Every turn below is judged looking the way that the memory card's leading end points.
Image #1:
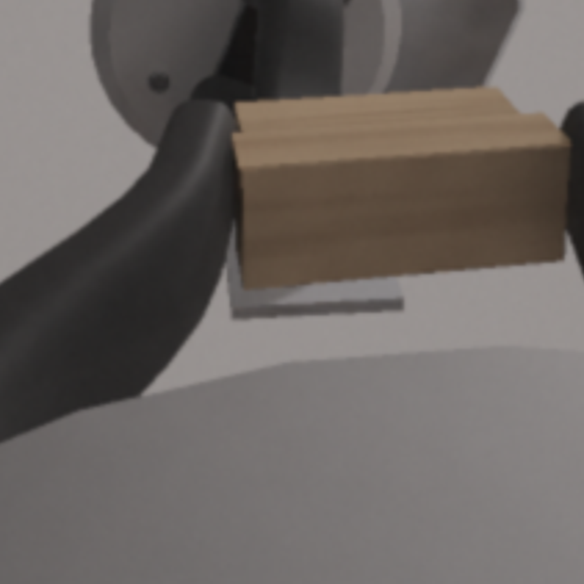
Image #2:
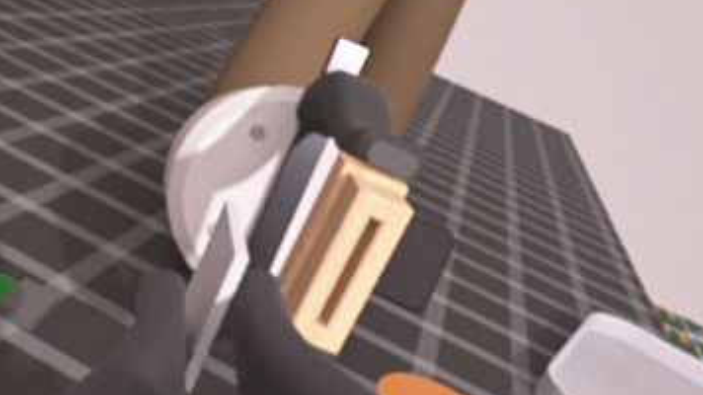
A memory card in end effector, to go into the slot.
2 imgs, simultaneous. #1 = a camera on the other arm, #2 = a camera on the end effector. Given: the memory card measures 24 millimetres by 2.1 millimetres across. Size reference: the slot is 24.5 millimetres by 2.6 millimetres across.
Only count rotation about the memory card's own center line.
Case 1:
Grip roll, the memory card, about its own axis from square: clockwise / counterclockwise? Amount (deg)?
21° clockwise
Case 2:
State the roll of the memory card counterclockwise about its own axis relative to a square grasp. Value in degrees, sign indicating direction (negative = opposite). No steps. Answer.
-21
